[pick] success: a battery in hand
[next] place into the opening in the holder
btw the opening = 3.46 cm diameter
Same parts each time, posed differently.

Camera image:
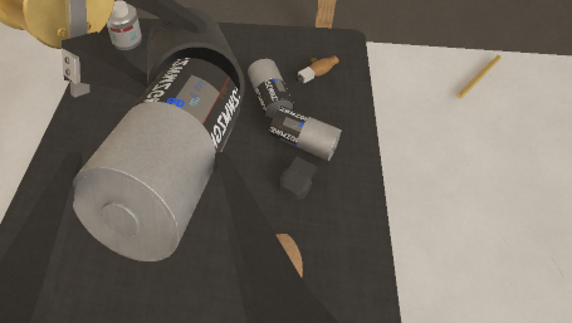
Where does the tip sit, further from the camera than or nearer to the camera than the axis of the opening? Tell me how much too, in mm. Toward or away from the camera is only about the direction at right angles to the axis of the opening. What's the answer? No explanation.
0.1 mm nearer
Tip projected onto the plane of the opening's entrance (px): (195, 88)
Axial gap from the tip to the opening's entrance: 7.3 mm

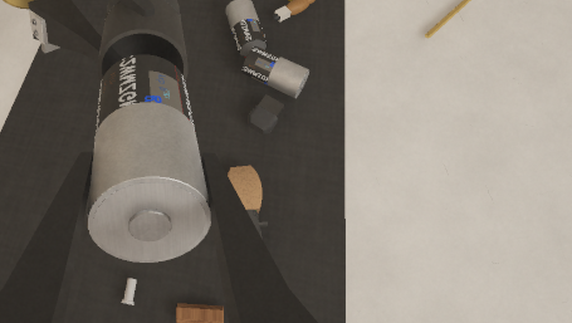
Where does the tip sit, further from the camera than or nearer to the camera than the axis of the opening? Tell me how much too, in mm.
2.1 mm nearer
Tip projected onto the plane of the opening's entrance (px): (143, 65)
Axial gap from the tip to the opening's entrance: 18.9 mm

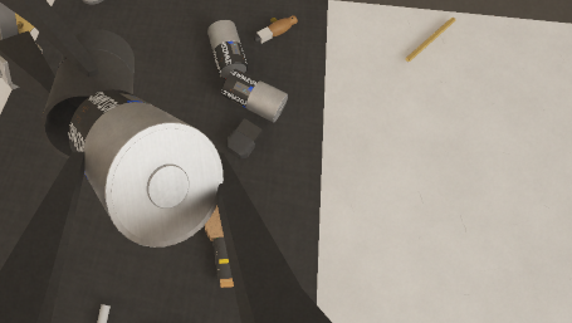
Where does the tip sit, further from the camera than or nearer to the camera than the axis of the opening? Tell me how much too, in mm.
13.0 mm nearer
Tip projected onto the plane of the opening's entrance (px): (114, 108)
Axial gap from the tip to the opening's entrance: 14.7 mm

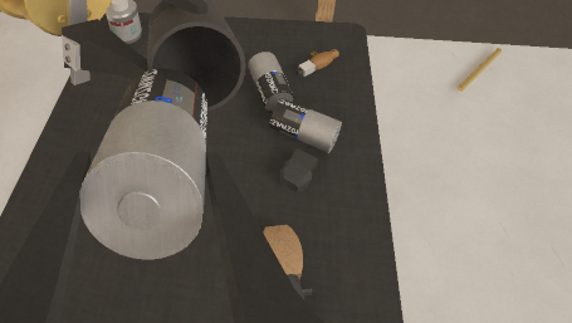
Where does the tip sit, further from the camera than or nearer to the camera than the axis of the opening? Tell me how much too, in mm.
11.8 mm further
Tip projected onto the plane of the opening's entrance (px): (164, 101)
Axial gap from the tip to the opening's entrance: 5.6 mm

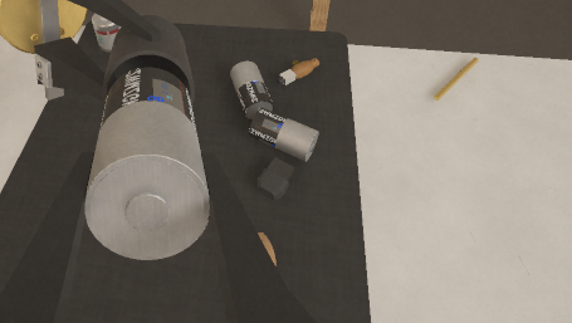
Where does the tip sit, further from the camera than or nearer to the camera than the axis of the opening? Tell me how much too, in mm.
0.0 mm
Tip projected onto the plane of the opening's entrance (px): (148, 94)
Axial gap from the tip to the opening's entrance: 11.7 mm

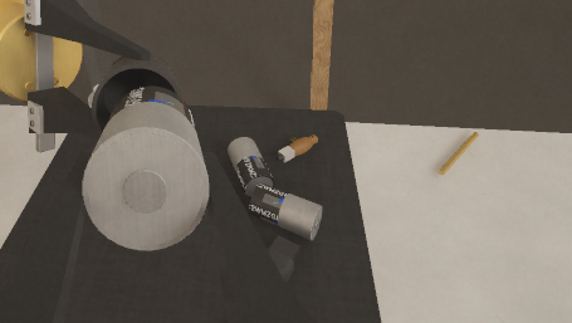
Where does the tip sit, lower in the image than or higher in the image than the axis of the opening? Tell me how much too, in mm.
4.8 mm lower
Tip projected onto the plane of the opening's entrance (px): (151, 120)
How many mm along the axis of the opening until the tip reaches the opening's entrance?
Can't tell exactly when looking along the axis: probably 3 to 23 mm. A side view would settle it.

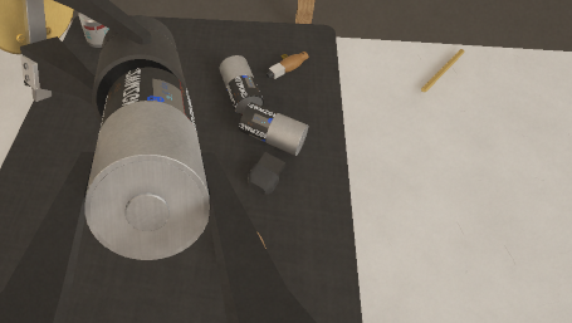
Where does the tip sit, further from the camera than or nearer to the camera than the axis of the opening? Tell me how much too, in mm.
0.4 mm further
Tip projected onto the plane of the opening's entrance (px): (147, 100)
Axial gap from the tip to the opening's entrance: 5.8 mm

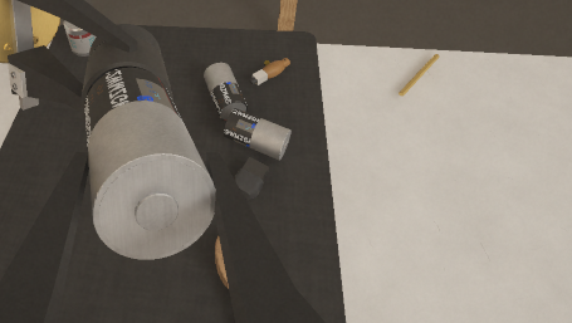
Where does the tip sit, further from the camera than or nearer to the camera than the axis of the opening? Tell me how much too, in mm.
4.5 mm nearer
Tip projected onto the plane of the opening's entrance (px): (127, 95)
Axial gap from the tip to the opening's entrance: 10.7 mm
